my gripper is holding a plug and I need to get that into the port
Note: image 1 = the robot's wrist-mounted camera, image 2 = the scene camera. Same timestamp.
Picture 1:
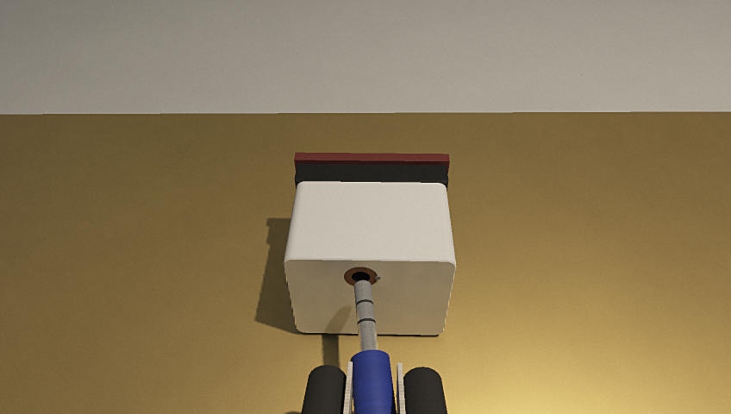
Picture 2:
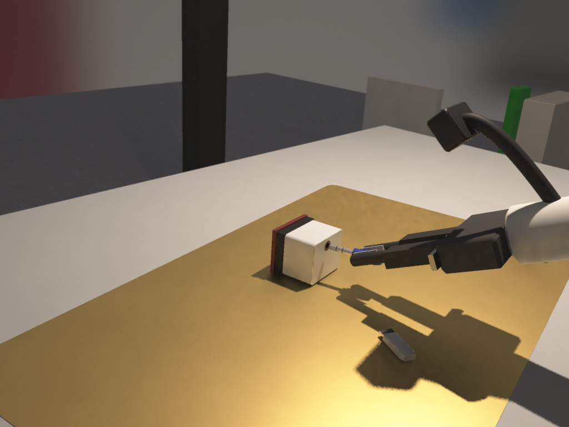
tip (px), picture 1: (362, 283)
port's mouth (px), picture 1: (360, 277)
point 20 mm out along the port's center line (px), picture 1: (359, 324)
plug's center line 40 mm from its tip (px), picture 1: (373, 389)
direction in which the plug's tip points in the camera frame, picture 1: [-0.09, -0.71, 0.70]
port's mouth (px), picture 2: (327, 245)
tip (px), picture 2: (329, 246)
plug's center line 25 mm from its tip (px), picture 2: (349, 252)
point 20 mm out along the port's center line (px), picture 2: (342, 250)
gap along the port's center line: 2.7 mm
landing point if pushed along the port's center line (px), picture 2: (327, 245)
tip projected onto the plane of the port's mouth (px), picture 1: (362, 277)

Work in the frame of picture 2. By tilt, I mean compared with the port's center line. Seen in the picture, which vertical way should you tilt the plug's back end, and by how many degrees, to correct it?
Down, 3°

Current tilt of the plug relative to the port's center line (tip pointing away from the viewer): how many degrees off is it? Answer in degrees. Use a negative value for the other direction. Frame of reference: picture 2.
-6

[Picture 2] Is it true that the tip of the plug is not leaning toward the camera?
No

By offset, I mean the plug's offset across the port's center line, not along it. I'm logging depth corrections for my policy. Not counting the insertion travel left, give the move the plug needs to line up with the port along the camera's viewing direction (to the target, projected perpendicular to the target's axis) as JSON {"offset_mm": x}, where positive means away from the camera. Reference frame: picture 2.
{"offset_mm": -0.7}

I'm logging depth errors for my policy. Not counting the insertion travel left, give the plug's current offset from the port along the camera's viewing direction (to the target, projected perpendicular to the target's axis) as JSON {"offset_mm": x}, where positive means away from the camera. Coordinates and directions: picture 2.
{"offset_mm": 0.7}

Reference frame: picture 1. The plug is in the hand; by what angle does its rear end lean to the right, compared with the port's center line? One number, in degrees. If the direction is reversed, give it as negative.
6
